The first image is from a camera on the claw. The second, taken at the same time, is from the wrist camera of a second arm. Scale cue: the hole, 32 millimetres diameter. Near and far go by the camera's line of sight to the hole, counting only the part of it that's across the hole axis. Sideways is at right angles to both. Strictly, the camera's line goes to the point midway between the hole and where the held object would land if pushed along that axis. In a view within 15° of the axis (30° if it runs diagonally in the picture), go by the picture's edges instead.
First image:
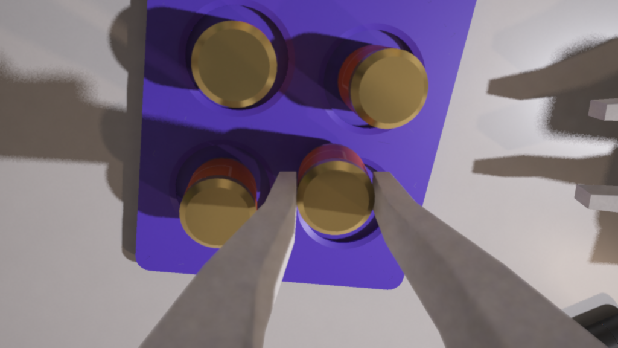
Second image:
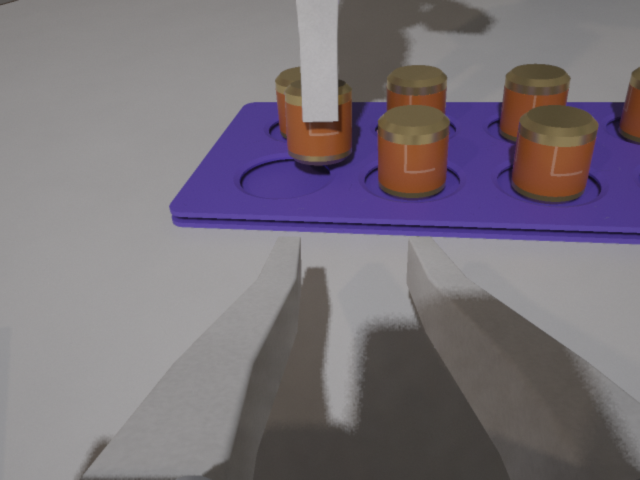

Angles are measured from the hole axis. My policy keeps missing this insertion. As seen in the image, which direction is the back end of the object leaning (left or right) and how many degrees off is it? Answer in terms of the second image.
Right, 2 degrees
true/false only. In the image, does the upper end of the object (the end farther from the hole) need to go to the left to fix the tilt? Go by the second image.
true
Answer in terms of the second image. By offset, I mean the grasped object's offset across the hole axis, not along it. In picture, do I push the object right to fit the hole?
No
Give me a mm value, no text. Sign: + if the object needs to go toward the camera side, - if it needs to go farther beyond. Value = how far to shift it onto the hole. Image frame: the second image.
6
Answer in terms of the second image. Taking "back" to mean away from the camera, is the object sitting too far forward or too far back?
too far back
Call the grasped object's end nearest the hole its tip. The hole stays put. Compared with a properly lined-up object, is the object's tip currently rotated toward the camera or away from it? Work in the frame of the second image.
The tip is rotated 6° toward the camera.
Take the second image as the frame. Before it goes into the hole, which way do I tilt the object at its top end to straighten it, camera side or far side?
Camera side
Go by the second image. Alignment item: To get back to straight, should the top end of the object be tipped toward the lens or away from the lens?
The top end should be tipped 6° toward the lens.
